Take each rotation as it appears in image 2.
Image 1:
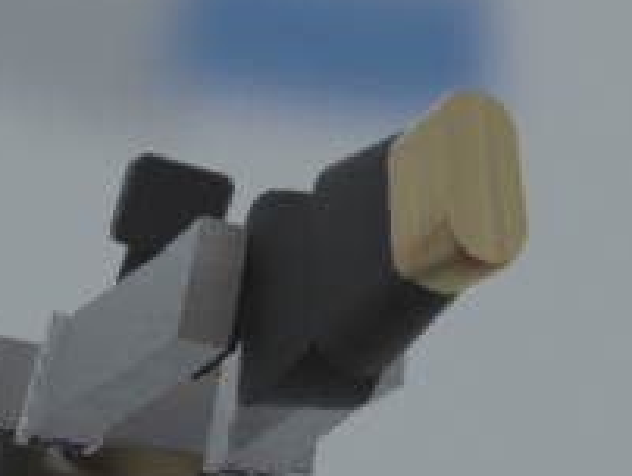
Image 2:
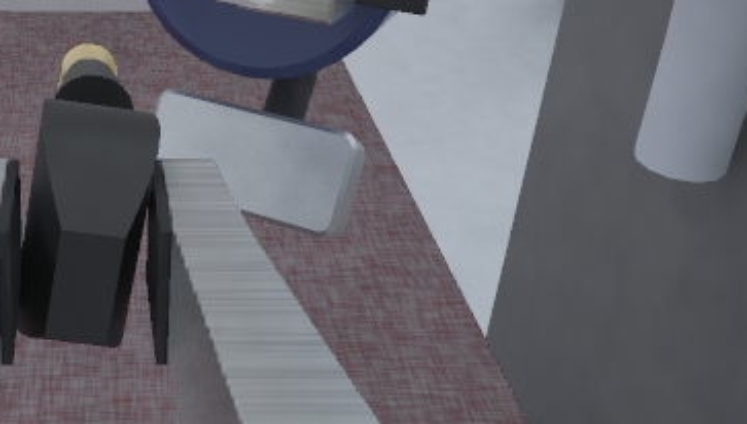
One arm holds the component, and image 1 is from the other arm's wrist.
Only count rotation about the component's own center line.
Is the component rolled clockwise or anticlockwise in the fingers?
clockwise
